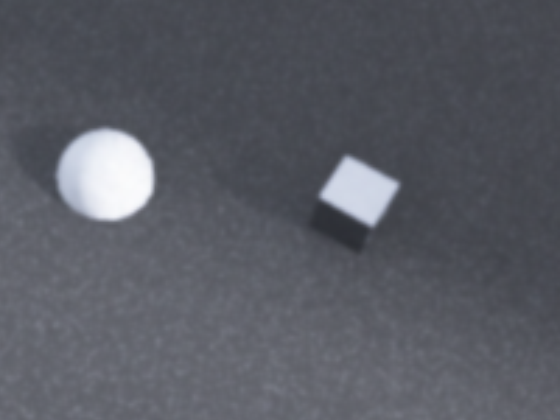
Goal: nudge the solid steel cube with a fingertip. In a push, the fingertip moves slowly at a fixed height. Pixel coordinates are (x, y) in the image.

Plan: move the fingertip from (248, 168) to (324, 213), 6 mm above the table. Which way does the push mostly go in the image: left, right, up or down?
right

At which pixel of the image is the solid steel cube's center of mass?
(353, 205)

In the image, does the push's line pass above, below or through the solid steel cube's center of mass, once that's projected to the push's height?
Below it

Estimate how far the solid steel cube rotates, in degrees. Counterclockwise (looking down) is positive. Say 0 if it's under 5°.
30
